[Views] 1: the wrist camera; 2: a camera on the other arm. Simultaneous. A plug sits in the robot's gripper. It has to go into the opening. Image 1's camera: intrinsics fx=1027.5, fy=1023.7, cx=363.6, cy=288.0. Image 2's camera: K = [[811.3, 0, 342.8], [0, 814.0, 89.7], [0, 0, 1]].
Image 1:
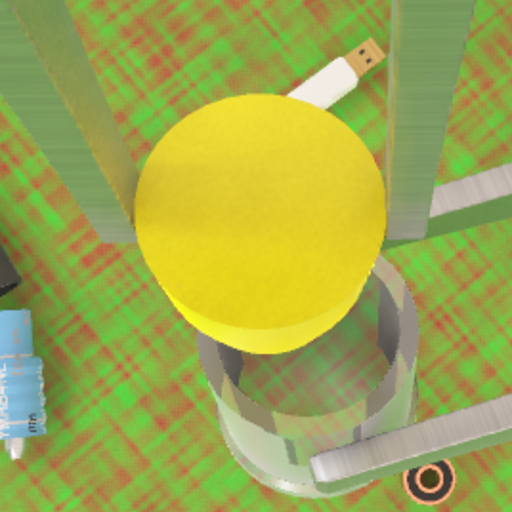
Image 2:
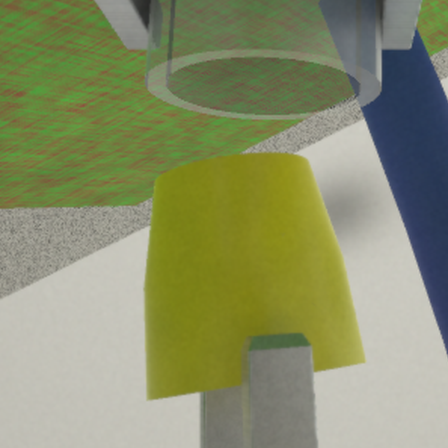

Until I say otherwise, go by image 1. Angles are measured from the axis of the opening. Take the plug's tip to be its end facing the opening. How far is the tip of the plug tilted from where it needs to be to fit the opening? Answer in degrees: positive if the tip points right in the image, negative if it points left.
-2°
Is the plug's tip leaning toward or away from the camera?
It's leaning away from the camera.
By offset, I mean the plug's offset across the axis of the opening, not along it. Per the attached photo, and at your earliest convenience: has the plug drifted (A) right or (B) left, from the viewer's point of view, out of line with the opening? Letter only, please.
B
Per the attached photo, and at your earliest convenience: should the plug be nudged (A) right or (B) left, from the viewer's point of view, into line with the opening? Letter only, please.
A
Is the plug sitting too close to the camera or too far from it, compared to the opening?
Too far
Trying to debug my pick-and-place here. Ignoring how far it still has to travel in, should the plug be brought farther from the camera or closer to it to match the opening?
Closer
